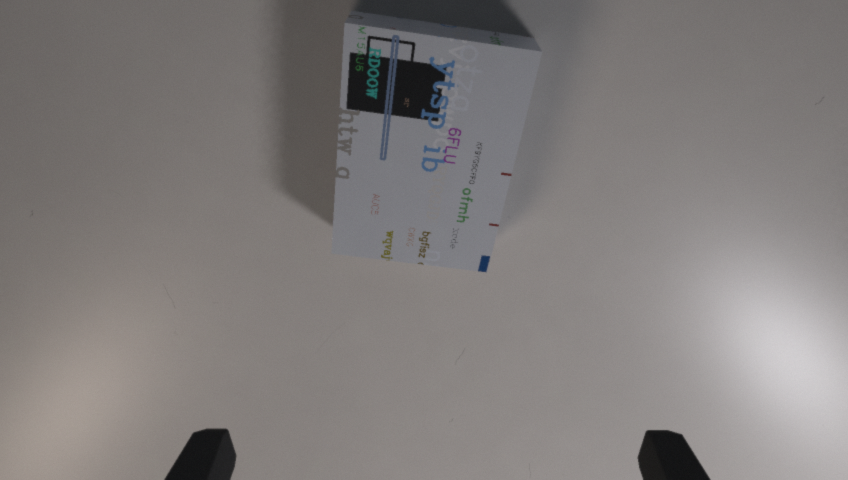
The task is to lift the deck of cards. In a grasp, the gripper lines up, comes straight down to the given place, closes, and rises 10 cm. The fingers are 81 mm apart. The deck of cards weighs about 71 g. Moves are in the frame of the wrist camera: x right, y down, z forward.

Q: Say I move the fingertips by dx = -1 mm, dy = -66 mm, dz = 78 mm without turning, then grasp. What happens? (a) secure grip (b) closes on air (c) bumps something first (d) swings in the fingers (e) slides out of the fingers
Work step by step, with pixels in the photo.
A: Open fingertips: [308, 163] and [548, 162]
Their height above the table: 21 mm
Way in: clear.
Between the pads: nothing. They close 4 mm short of it.
Answer: b

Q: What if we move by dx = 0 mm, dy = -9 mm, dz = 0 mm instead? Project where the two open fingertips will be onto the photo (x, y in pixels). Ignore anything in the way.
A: [232, 396] and [641, 397]

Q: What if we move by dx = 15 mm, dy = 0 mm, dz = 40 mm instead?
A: [338, 389] and [638, 390]

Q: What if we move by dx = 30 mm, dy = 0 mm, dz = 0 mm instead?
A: [382, 443] and [793, 444]
